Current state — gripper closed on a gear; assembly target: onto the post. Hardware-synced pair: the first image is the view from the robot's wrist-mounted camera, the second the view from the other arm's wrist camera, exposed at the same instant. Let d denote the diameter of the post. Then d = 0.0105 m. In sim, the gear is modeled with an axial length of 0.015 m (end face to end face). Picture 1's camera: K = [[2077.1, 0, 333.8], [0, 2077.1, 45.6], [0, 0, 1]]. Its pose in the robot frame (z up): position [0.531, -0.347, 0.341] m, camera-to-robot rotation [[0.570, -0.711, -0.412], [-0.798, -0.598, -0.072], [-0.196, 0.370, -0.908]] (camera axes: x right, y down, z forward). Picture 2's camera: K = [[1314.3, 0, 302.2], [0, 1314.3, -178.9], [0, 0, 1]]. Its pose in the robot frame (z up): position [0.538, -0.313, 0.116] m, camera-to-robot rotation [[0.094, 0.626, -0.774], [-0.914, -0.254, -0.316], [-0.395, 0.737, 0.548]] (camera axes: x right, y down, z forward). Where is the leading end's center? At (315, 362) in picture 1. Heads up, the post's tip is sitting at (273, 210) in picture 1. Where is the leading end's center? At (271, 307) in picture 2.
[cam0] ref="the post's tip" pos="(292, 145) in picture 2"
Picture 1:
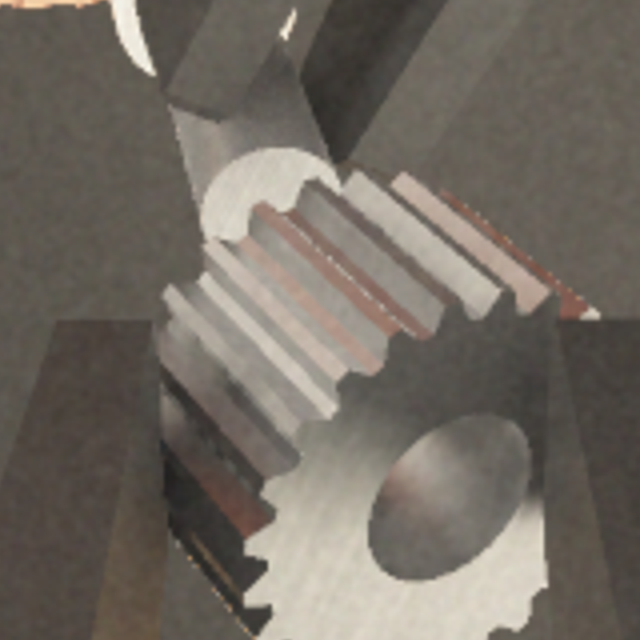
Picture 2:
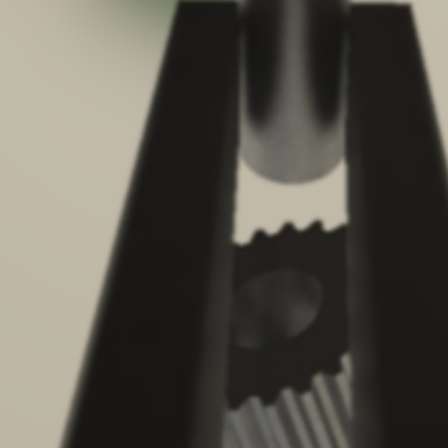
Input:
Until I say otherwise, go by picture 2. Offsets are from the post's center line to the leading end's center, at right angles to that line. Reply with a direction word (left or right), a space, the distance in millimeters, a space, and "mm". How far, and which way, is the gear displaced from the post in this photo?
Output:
left 2 mm

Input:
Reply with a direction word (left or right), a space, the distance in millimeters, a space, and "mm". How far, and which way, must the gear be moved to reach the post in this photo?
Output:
right 2 mm

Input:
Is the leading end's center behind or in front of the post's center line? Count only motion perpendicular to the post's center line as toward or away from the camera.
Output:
in front

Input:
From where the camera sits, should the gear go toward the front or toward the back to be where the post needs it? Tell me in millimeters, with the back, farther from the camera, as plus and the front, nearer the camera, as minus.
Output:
+1 mm

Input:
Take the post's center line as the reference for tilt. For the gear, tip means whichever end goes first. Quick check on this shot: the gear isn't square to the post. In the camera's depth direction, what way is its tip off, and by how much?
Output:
Away from the camera, 10°

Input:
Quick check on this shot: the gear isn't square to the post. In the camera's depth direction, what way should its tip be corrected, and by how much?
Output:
Toward the camera, 10°

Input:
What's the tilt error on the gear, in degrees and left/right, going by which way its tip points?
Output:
17° left

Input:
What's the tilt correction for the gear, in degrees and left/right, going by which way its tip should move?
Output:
17° right
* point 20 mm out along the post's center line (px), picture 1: (326, 373)
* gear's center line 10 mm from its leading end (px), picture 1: (401, 449)
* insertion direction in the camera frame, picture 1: [-0.20, -0.45, 0.87]
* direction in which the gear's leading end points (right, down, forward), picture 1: [-0.52, -0.40, 0.76]
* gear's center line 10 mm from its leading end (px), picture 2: (298, 378)
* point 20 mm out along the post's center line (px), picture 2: (289, 285)
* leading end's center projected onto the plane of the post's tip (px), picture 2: (272, 155)
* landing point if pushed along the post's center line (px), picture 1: (258, 186)

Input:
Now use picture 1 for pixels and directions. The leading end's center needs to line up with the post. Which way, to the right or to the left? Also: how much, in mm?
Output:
0 mm

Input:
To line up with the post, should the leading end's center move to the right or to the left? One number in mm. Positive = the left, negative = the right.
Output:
0
